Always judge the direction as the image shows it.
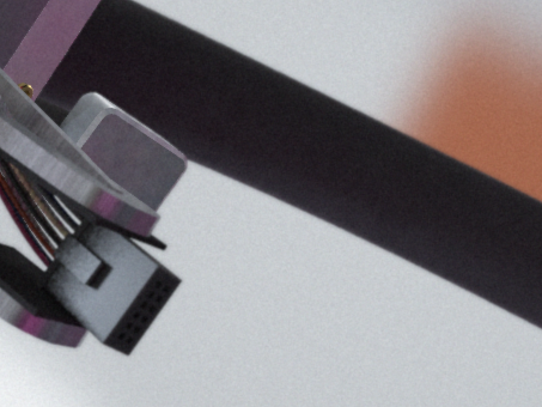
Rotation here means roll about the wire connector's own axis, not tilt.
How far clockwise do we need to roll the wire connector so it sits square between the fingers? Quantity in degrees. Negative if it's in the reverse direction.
-5
